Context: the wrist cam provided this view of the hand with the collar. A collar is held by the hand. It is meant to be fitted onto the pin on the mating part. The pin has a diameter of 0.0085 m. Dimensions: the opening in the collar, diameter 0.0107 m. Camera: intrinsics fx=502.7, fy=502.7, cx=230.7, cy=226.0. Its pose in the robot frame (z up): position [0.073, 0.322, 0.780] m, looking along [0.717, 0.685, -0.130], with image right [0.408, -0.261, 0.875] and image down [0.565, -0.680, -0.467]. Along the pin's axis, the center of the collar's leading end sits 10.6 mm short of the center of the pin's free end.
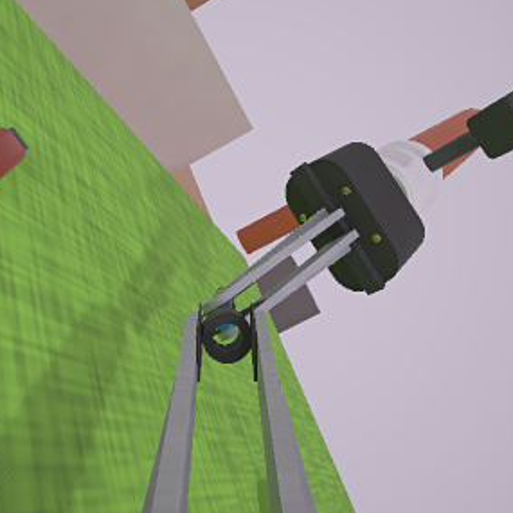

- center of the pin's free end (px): (224, 322)
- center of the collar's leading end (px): (225, 330)
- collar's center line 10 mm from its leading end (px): (227, 335)
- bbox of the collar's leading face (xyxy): [201, 307, 248, 354]
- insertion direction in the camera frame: [-0.01, 0.02, 1.00]
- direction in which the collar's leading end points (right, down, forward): [-0.09, 0.02, 1.00]
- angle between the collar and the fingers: 18 degrees
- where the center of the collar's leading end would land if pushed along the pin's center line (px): (225, 326)
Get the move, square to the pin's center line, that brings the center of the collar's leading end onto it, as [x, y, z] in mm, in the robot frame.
[-1.1, 1.3, 0.5]
